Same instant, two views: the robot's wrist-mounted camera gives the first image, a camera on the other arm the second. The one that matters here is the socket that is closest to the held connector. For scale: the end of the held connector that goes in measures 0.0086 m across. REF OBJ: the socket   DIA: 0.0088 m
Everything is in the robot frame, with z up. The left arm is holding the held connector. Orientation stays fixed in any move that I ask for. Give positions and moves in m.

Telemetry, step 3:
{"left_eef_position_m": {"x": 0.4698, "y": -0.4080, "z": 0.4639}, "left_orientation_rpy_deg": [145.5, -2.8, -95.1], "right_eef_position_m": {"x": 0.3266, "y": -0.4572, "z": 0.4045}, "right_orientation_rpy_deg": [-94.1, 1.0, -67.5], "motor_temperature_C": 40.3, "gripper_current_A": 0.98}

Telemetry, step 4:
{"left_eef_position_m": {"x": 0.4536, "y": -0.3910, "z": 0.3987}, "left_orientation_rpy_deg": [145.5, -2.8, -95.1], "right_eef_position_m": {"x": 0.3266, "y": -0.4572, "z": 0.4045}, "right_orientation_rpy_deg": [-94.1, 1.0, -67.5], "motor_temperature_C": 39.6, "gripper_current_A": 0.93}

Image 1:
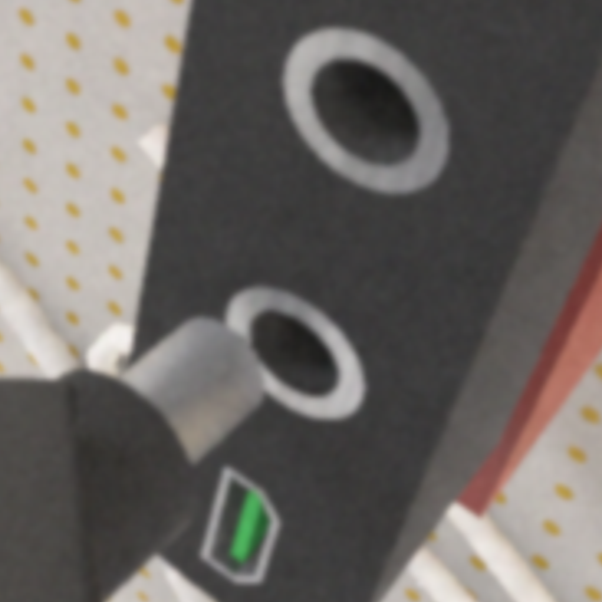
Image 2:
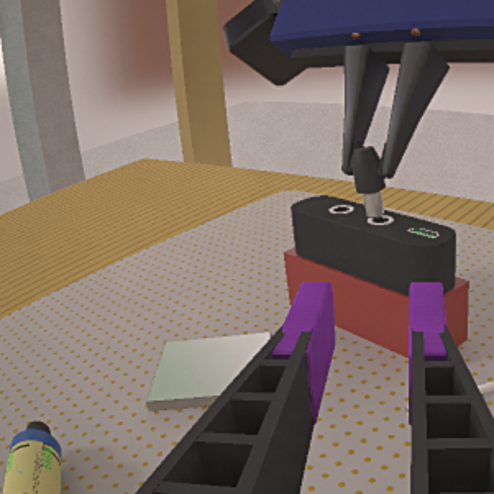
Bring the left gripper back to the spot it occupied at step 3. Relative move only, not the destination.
{"x": 0.0162, "y": -0.0170, "z": 0.0652}
